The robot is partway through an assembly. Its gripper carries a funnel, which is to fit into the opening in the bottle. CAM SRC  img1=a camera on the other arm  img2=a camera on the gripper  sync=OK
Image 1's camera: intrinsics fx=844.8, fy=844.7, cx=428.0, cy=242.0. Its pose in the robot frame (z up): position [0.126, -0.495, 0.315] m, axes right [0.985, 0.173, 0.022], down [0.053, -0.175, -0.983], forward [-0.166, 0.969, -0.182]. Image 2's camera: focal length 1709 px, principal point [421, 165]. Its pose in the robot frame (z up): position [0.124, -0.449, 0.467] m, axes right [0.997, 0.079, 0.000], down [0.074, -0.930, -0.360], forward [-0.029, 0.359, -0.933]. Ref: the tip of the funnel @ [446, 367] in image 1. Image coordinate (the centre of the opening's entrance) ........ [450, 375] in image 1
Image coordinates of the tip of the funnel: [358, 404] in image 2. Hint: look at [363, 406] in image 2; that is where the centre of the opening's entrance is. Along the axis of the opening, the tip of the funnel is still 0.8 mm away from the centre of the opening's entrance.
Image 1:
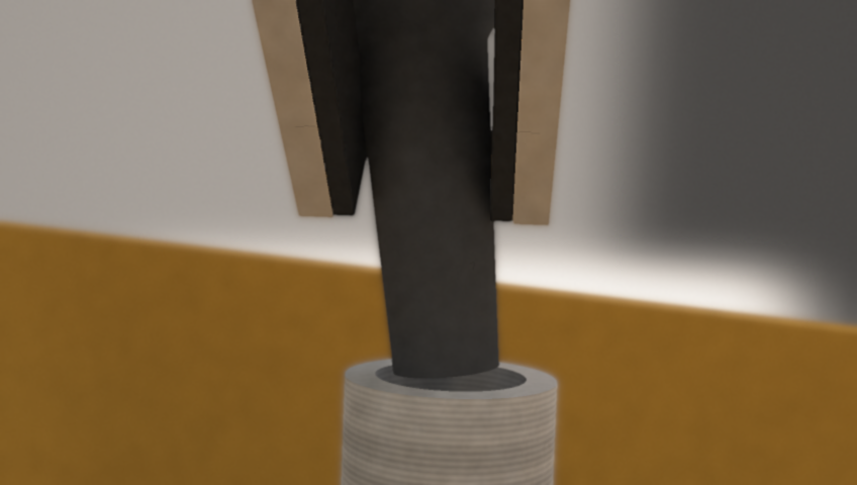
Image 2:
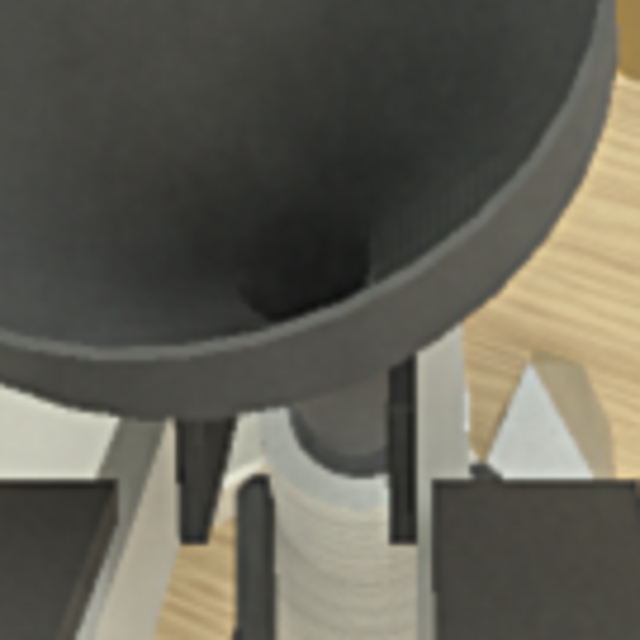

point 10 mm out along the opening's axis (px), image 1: [454, 284]
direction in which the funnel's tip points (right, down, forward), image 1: [0.08, 1.00, 0.02]
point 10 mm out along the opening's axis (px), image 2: [360, 370]
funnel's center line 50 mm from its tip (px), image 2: [270, 179]
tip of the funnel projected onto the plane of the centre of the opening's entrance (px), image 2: [358, 406]
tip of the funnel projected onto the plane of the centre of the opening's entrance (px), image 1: [445, 375]
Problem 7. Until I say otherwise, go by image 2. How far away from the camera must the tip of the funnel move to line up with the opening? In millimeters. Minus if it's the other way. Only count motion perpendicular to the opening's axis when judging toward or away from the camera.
0.0
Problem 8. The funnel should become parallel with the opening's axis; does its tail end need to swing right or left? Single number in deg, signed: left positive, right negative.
-6
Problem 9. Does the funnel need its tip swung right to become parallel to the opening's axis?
no
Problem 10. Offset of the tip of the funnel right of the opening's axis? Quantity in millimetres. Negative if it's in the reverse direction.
-0.5
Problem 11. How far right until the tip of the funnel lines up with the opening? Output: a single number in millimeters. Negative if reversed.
0.5
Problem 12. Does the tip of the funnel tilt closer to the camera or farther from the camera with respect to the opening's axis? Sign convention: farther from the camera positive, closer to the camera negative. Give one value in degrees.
-1
